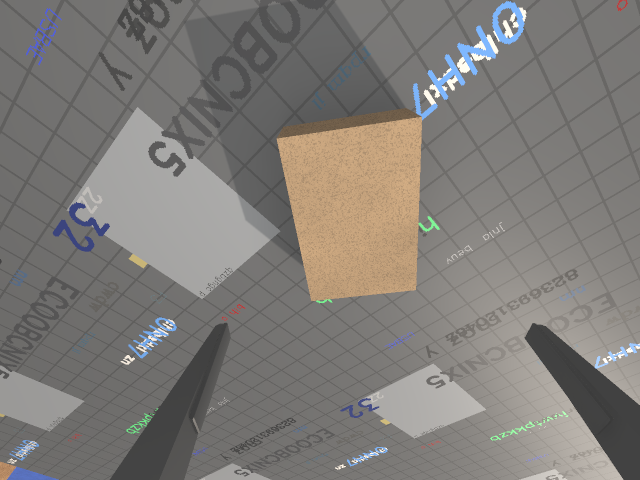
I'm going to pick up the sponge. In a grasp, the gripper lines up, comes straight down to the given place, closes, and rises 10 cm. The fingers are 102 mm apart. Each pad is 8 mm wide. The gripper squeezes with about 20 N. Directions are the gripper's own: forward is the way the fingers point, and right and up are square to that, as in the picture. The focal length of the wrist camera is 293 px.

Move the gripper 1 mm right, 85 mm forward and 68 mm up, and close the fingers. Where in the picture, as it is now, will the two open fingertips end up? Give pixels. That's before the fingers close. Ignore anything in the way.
(255, 86) and (473, 86)

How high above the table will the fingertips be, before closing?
14 mm

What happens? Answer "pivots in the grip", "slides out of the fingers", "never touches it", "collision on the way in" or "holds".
never touches it
